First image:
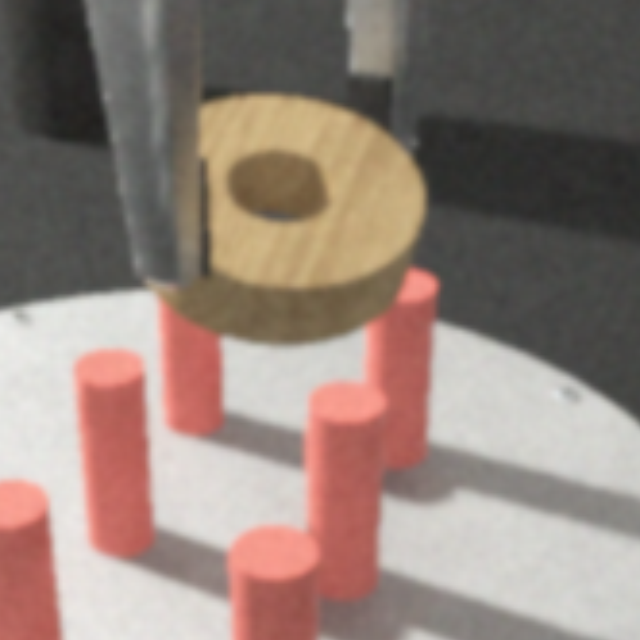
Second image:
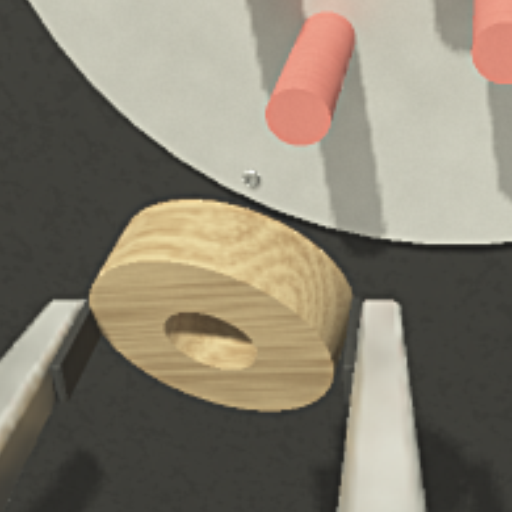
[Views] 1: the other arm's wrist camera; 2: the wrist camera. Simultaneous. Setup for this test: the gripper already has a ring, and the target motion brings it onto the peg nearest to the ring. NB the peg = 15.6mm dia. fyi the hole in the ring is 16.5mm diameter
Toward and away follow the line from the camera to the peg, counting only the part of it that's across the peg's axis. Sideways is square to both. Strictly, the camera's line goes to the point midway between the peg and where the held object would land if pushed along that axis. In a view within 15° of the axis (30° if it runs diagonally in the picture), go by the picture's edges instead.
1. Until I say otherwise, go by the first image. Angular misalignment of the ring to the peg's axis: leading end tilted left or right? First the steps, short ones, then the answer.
Leading end at (271, 247)
10 mm back along its center line: (278, 199)
If it were straight, that would be at (270, 188)
The difference has a component of 7.6 px right
At about 6.63 px/mm, that's 7.6 / 6.63 = 1.1 mm
Its back end leans asin(1.1 / 10) = 6° that way, so its leading end points left
Answer: Left

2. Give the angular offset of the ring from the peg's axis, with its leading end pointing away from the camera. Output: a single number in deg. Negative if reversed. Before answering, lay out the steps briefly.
If it were straight, the ring would be seen about 63° from end-on
It's seen about 47° from end-on
Its back end leans 63 - 47 = 16° towards the camera, so its leading end points away from the camera
Answer: 16
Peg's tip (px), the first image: (274, 551)
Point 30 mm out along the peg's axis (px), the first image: (272, 408)
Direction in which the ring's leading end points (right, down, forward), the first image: [-0.03, 0.65, 0.76]
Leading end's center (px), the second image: (238, 279)
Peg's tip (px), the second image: (297, 117)
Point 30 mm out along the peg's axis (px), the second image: (270, 189)
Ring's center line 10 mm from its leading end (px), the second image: (216, 327)
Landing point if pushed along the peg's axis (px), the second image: (300, 115)
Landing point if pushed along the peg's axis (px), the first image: (273, 548)

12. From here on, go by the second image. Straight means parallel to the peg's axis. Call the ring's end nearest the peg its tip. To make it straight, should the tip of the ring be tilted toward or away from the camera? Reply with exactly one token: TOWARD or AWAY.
AWAY
